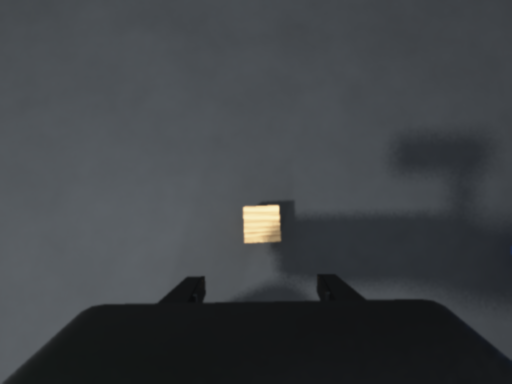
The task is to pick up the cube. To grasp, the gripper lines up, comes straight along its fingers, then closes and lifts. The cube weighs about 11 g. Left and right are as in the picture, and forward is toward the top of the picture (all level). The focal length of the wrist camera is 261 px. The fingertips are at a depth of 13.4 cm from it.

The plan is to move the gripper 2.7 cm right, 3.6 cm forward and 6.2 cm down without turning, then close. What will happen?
A finger hits the cube on the way in.
